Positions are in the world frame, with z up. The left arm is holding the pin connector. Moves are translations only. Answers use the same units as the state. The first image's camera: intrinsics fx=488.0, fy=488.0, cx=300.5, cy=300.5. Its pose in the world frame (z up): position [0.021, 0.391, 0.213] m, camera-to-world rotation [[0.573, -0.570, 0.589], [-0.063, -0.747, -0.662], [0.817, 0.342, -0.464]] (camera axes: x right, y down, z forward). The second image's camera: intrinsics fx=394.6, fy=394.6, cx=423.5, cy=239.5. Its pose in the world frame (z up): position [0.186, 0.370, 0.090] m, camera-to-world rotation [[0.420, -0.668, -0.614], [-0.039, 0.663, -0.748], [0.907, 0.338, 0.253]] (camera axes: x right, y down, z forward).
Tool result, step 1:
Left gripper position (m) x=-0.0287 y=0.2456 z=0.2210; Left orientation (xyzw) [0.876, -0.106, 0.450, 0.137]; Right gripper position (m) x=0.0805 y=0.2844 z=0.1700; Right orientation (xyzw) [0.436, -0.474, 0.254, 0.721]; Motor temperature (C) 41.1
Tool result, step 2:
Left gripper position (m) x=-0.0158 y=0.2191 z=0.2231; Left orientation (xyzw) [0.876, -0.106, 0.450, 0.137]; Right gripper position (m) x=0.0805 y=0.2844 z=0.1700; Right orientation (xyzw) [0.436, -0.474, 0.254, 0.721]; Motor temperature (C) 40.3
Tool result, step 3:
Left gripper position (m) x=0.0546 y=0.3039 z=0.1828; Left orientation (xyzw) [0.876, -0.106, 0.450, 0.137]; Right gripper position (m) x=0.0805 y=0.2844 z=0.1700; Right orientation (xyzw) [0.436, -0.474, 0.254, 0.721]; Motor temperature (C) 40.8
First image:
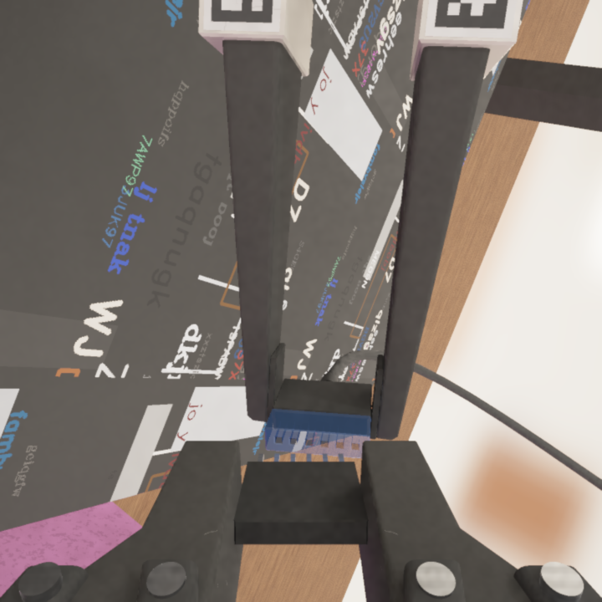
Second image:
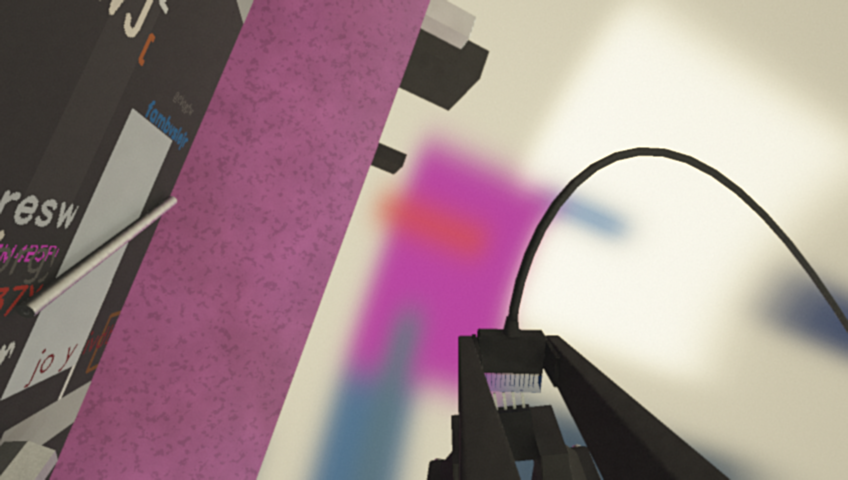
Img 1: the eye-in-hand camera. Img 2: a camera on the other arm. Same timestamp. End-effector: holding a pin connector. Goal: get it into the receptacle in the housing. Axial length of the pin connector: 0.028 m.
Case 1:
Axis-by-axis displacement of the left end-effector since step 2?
x=0.0704 y=0.0848 z=-0.0403
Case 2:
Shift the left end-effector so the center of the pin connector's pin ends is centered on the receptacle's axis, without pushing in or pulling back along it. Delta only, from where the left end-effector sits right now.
x=0.0016 y=0.0008 z=0.0025
